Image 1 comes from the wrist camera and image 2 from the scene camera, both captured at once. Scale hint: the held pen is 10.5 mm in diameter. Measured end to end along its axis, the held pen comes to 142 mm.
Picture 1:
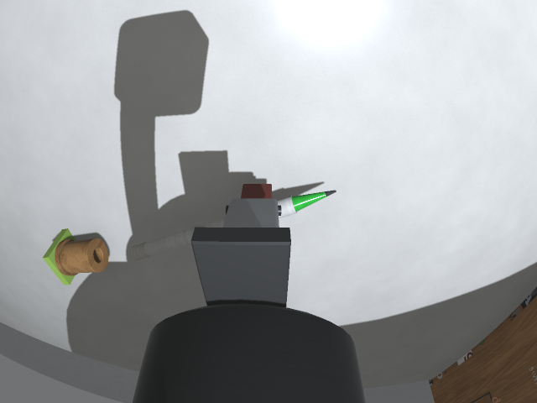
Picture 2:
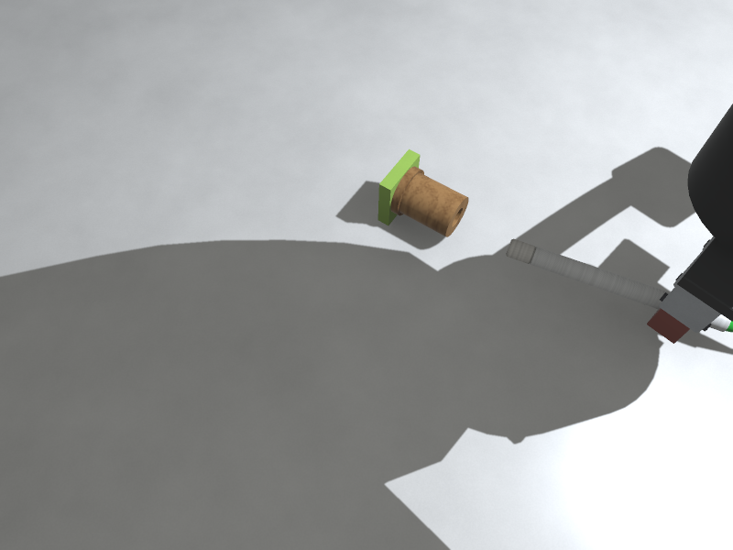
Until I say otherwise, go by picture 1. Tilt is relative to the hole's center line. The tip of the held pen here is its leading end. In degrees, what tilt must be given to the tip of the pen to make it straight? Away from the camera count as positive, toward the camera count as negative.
-7°
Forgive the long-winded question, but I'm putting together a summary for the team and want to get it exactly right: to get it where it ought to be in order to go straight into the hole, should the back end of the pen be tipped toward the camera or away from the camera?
Away
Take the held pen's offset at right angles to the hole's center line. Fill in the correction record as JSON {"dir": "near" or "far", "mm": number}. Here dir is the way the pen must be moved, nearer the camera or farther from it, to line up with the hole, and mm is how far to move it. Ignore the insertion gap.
{"dir": "near", "mm": 1}
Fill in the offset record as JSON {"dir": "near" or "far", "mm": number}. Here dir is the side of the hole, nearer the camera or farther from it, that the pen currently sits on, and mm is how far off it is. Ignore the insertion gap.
{"dir": "far", "mm": 1}
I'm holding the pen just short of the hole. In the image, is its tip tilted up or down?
Down
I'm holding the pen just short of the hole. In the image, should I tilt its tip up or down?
Up
